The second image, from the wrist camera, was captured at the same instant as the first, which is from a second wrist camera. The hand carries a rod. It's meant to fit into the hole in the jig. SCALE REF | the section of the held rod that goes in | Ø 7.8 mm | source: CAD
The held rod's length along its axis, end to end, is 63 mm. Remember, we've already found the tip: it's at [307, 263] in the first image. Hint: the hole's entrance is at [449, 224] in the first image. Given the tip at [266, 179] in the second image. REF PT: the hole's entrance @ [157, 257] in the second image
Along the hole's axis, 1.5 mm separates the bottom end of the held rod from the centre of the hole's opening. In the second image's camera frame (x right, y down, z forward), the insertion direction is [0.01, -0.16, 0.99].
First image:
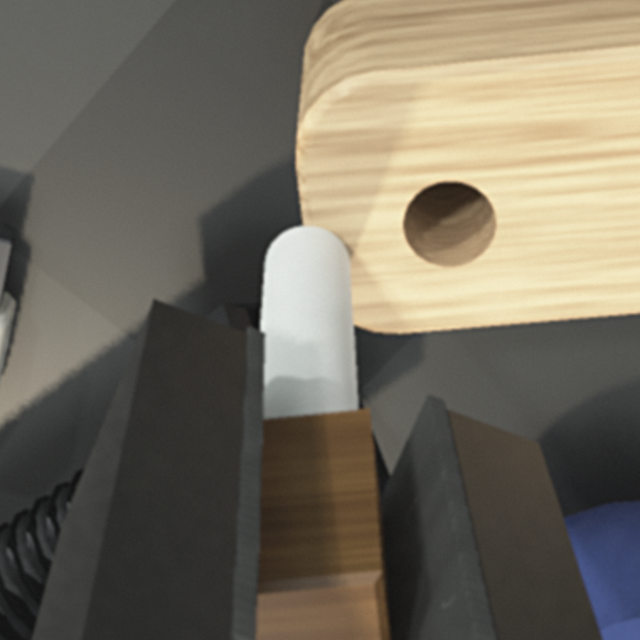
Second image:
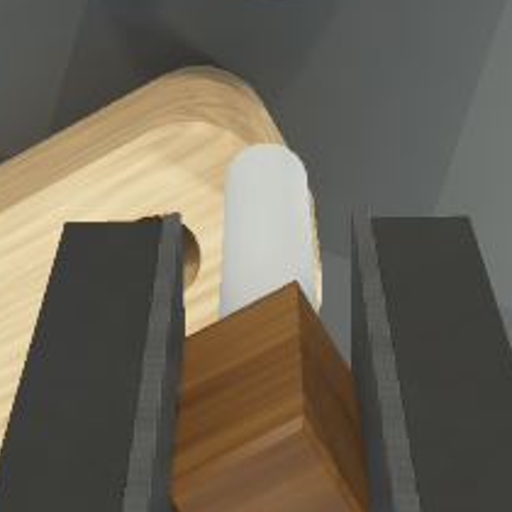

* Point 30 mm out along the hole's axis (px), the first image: [469, 378]
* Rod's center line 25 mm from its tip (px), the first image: [306, 378]
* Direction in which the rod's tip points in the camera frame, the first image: [0.02, -0.29, 0.96]
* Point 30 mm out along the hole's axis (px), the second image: [134, 373]
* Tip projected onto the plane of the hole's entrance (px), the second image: [266, 175]
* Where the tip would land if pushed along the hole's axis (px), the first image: [308, 256]
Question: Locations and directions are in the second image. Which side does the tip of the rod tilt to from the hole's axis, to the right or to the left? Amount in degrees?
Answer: 0 degrees
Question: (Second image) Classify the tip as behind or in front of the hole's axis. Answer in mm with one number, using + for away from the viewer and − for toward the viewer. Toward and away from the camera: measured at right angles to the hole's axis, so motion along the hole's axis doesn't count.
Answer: -9.2
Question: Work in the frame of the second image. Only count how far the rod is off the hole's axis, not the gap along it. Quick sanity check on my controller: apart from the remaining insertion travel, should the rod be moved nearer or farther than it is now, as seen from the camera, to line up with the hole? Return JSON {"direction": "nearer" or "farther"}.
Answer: {"direction": "farther"}
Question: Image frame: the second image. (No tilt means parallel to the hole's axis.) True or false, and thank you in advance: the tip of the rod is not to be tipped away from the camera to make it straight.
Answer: False
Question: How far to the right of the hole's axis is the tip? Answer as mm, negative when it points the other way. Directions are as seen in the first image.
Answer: -13.2
